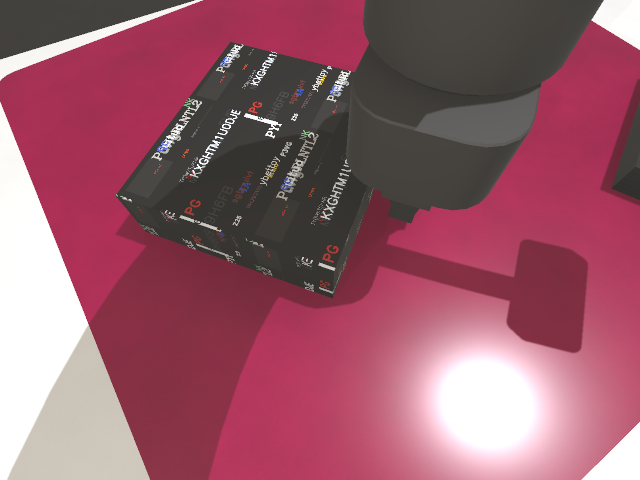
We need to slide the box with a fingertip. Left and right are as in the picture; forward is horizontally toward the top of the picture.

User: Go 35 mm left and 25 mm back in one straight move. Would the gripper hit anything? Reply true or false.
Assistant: true
